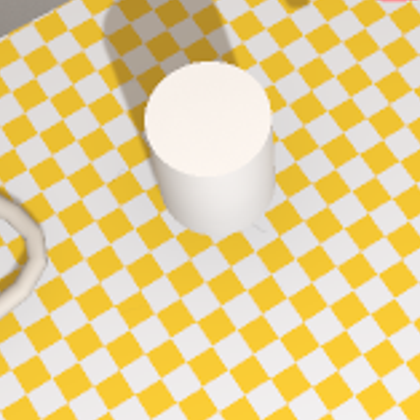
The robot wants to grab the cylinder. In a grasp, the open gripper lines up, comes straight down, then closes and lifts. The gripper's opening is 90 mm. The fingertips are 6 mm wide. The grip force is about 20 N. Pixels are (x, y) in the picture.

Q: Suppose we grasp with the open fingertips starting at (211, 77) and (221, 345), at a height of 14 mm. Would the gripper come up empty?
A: No
